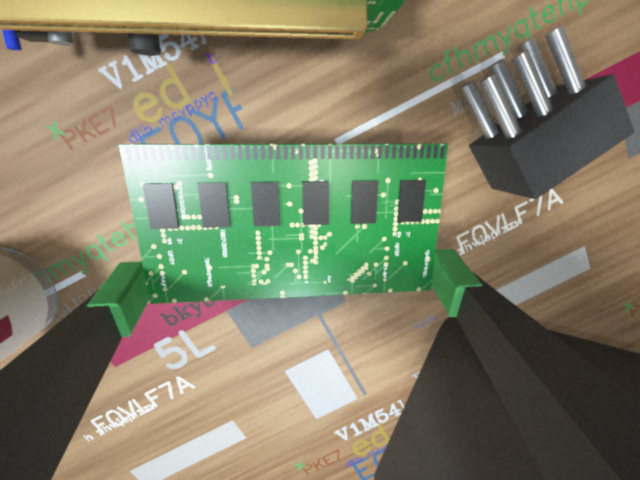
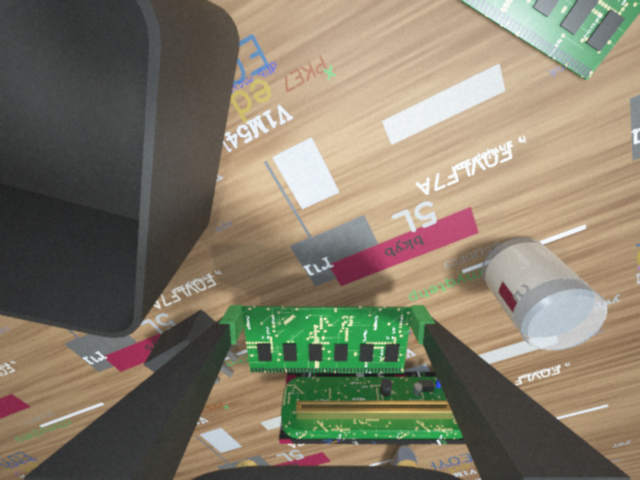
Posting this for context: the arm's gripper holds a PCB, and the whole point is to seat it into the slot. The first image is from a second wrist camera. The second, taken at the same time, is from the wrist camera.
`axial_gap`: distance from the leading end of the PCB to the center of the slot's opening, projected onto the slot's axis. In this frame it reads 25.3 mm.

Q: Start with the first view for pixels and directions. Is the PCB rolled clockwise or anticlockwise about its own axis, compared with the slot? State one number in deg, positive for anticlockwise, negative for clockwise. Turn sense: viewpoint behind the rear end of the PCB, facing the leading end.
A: 0

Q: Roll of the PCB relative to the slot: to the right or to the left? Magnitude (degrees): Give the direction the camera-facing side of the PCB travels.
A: 0°

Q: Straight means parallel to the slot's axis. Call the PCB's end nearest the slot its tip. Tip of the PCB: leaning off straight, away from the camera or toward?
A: Toward

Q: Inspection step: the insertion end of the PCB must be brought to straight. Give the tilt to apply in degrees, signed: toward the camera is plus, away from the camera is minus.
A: -3°

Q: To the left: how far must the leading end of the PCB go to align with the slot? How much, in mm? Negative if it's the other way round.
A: 28.9
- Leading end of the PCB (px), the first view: [291, 143]
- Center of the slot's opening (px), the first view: [162, 29]
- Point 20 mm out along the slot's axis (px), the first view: [173, 122]
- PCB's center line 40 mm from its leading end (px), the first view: [295, 277]
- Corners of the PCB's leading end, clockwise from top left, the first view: [127, 144], [130, 143], [438, 143], [441, 143]
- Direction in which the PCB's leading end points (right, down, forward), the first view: [0.00, -0.95, -0.33]
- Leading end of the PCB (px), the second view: [326, 371]
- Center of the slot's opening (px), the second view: [374, 406]
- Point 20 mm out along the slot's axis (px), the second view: [376, 384]
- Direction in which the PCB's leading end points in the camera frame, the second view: [0.00, 0.90, 0.44]
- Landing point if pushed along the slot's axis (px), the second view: [326, 399]
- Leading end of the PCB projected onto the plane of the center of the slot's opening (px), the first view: [288, 38]

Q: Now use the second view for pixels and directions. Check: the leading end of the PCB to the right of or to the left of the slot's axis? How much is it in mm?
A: Left, 28.9 mm

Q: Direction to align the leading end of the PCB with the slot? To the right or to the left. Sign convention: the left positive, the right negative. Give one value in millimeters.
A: -28.9
